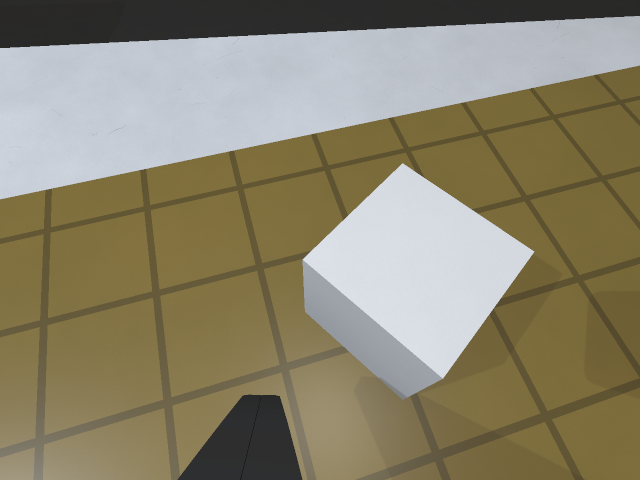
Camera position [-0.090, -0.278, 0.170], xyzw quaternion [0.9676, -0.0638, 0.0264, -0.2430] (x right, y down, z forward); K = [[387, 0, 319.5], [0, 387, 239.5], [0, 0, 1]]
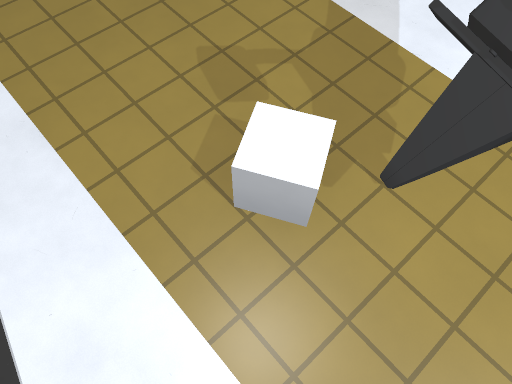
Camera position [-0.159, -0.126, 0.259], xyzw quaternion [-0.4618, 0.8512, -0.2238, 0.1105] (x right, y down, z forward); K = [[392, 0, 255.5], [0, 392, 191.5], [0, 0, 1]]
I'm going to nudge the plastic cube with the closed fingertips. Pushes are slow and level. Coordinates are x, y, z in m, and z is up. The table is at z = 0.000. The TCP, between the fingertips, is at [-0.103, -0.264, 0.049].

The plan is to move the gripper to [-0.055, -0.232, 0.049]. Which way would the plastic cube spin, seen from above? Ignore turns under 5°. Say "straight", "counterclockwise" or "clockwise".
straight
